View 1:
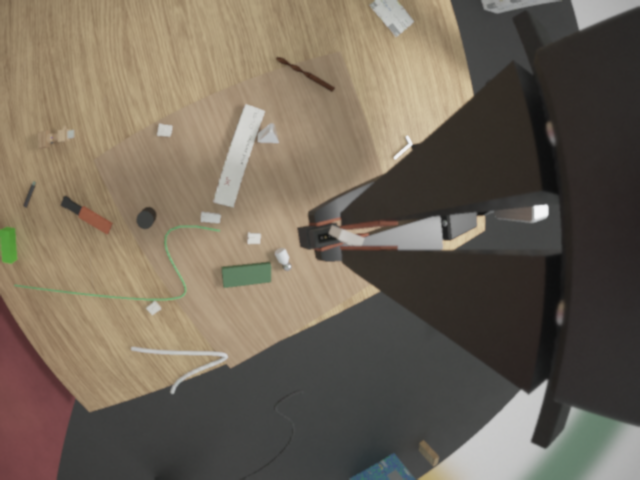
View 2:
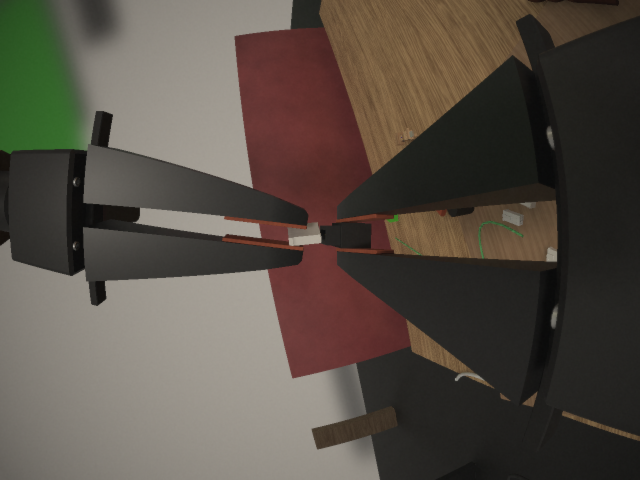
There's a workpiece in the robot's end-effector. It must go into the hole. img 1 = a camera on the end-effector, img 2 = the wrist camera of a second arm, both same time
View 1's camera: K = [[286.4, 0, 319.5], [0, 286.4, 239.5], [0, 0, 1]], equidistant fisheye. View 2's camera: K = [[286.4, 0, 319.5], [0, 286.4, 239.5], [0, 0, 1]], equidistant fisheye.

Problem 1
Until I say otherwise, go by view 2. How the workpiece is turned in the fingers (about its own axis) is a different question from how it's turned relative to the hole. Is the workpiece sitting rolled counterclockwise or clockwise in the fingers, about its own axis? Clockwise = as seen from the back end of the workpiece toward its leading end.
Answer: Clockwise

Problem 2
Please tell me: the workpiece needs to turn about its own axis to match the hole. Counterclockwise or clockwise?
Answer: Counterclockwise

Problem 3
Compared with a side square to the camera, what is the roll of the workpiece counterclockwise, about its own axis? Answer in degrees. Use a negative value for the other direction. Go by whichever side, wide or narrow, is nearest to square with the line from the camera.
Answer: -31

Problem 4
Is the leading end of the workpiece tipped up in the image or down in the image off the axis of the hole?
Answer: Up

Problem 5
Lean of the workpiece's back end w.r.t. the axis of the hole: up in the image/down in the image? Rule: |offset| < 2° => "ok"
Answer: Down

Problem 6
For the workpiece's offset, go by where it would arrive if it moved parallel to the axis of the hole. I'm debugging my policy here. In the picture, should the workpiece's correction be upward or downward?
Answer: Downward

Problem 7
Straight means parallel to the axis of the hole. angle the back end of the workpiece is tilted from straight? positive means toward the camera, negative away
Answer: -5°

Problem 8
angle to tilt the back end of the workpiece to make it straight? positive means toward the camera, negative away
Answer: +5°

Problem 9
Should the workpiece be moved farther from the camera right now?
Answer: Yes
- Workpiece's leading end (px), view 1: [339, 233]
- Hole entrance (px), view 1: [328, 237]
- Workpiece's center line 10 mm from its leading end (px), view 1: [346, 236]
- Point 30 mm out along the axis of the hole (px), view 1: [354, 241]
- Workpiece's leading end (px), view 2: [319, 232]
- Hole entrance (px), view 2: [322, 234]
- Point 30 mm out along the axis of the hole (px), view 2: [266, 234]
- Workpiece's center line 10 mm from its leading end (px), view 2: [300, 234]
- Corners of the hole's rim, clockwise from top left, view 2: [320, 229], [325, 229], [325, 240], [320, 239]
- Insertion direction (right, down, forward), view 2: [0.98, 0.01, 0.19]
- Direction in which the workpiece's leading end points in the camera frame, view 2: [0.99, -0.10, 0.10]
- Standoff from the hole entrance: 2.9 mm
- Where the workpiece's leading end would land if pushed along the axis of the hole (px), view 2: [325, 232]
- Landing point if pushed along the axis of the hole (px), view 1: [337, 232]
